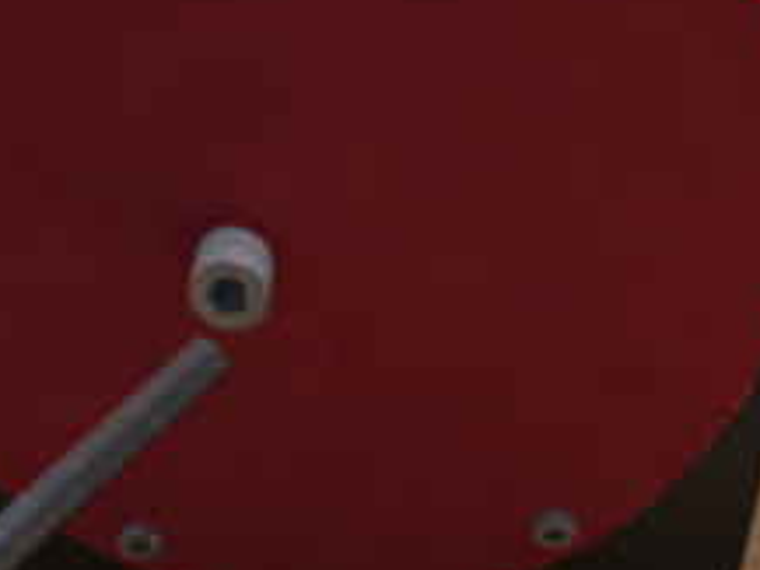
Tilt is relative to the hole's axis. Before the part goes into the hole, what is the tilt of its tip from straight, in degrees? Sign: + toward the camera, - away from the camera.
+13°
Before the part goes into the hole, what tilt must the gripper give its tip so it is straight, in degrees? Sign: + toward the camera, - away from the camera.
-13°
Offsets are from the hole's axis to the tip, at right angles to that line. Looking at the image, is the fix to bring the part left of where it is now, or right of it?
The fix is to bring it right.
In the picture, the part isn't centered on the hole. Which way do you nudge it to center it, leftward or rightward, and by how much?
Rightward, 0.9 mm
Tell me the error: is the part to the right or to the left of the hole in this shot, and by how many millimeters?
To the left, 0.9 millimeters
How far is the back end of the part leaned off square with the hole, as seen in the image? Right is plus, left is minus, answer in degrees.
-30°
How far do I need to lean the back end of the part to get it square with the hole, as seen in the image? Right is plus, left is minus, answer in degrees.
30°
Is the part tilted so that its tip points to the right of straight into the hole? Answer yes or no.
yes
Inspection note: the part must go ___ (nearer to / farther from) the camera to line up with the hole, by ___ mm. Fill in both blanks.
Nearer to, 0.9 mm
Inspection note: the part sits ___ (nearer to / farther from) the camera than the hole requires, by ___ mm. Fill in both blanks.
Farther from, 0.9 mm
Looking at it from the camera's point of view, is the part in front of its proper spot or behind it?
behind
